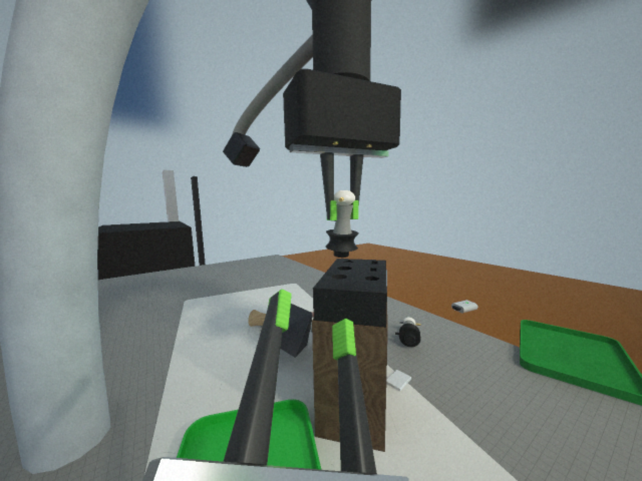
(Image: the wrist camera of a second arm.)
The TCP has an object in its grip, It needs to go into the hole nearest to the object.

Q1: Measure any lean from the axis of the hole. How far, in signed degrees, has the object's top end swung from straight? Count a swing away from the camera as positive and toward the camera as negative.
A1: -5°

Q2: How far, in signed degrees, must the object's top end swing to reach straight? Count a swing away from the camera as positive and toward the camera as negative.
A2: +5°

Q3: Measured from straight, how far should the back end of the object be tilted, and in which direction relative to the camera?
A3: 5°, away from the camera

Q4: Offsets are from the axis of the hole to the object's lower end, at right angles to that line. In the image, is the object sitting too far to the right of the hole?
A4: Yes

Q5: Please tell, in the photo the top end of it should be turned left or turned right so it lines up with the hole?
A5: left

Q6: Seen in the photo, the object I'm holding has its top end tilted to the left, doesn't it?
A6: No

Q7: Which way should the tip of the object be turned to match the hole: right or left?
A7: Right
